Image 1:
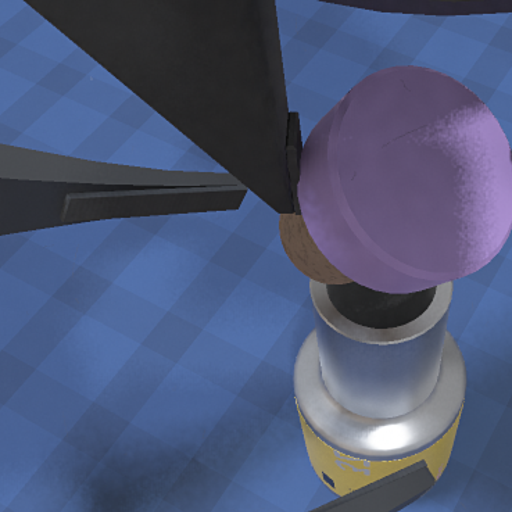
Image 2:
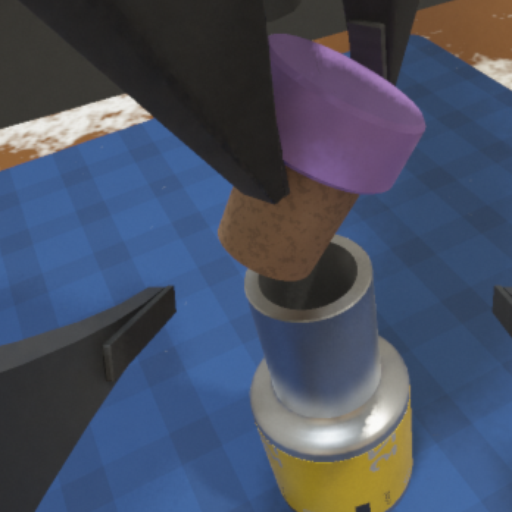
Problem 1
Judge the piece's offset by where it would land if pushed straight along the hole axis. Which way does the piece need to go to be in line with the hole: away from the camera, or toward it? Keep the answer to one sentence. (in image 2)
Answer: It needs to go away from the camera.
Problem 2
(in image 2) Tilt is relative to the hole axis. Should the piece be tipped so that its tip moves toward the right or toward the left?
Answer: Its tip should move toward the right.
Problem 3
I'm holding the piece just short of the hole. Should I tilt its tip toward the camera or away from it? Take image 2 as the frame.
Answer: Away from the camera.
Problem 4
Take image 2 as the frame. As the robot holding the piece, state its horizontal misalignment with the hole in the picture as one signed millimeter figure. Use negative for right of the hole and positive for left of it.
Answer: +7.8 mm
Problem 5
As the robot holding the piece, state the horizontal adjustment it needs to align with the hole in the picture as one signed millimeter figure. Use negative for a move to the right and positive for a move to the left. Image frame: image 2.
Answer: -7.8 mm
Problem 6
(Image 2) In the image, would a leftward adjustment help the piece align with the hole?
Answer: No
